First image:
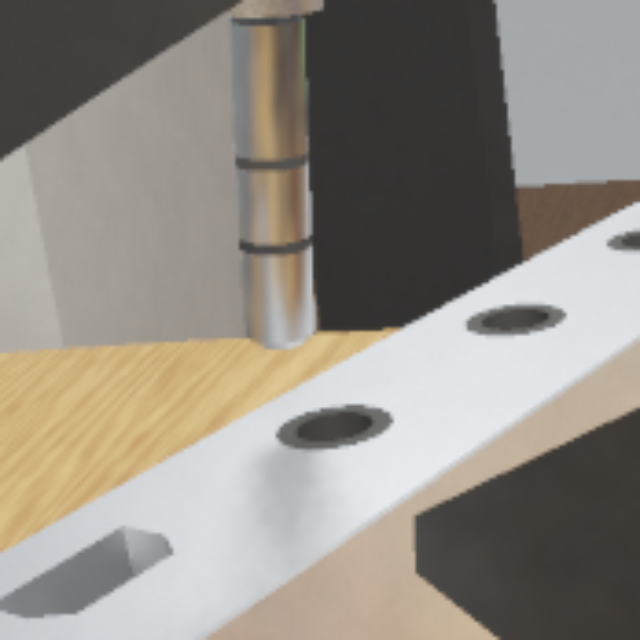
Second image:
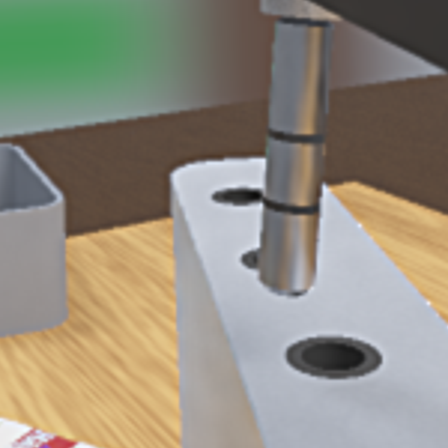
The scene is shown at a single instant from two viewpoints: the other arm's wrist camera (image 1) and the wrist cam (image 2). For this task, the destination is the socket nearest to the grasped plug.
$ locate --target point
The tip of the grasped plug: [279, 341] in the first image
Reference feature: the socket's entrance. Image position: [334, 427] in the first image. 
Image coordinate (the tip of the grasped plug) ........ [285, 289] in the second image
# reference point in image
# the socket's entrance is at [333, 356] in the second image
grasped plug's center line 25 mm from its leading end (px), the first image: [268, 66]
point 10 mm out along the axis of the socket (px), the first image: [318, 320]
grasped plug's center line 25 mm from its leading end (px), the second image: [302, 60]
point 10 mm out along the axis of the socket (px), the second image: [329, 265]
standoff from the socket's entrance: 7.7 mm
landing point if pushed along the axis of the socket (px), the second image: [288, 359]
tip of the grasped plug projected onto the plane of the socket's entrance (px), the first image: [292, 420]
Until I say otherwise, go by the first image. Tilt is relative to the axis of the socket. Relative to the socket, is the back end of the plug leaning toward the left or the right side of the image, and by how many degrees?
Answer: Toward the right side, 6 degrees
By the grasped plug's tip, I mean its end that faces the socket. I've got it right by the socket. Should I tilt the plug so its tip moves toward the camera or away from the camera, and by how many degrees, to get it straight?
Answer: Tip toward the camera, 3°
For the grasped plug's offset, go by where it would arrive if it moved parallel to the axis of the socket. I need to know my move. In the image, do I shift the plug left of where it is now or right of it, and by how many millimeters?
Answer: Right of it, 3.7 mm
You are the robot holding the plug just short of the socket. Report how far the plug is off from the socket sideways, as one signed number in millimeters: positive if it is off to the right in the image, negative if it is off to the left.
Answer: -3.7 mm
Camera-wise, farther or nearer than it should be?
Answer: Farther
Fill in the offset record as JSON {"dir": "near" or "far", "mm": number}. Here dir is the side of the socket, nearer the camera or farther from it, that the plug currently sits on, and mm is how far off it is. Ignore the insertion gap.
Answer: {"dir": "far", "mm": 3.4}
